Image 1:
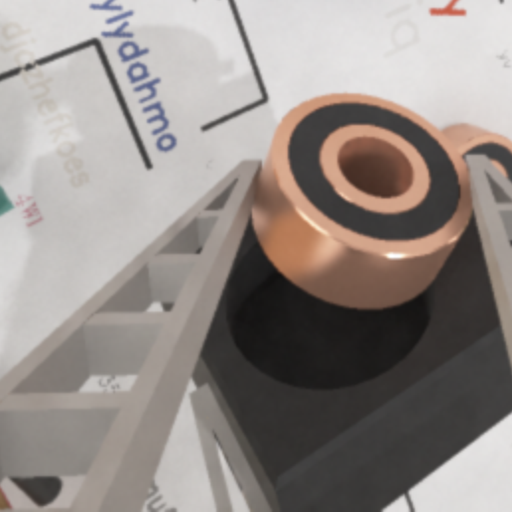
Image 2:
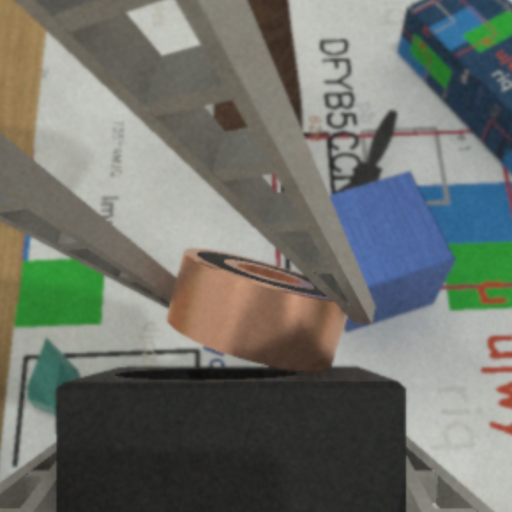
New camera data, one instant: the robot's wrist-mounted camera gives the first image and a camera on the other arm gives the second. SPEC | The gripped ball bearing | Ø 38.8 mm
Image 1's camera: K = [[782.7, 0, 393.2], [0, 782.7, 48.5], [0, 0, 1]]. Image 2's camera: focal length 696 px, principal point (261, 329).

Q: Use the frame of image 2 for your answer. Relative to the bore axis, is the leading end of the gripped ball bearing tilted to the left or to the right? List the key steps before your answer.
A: Leading end at (250, 339)
10 mm back along its center line: (262, 297)
If it were straight, that would be at (250, 294)
The difference has a component of 11.9 px to the right
At about 4.45 px/mm, that's 11.9 / 4.45 = 2.7 mm
Its back end leans asin(2.7 / 10) = 16° that way, so its leading end points to the left
So: left
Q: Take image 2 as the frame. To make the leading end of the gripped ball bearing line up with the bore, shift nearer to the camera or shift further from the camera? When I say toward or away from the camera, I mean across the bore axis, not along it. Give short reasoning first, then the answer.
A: Image 2: leading end at (250, 339), bore at (206, 373)
Image 1: leading end at (350, 219), bore at (330, 291)
Let g be the gap along the axis, d the offset away from image 2's camera, and s the offset to the right in image 2
s ≈ 9.6 mm
In image 2 it looks 7.7 mm out along the axis: 1.0 g + 0.06 d = 7.7
In image 1 it looks 12.6 mm out along the axis: 0.59 g + 0.71 d + 0.38 s = 12.6
Solving: g = 7.3 mm, d = 6.5 mm
So: nearer
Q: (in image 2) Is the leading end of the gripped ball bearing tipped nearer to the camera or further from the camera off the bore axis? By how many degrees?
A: 13° further
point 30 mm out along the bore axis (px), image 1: (318, 179)
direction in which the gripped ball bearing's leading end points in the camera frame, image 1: [-0.33, 0.75, 0.58]
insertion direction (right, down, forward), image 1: [0.02, 0.80, 0.60]
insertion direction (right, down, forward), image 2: [0.00, 1.00, 0.00]
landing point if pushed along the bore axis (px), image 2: (250, 371)
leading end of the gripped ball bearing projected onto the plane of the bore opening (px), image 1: (352, 243)
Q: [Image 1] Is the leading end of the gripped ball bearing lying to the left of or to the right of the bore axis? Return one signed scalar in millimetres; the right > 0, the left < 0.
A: 5.1
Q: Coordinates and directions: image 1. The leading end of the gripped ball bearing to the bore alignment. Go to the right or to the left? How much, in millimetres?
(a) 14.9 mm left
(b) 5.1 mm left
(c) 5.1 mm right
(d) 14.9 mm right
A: b
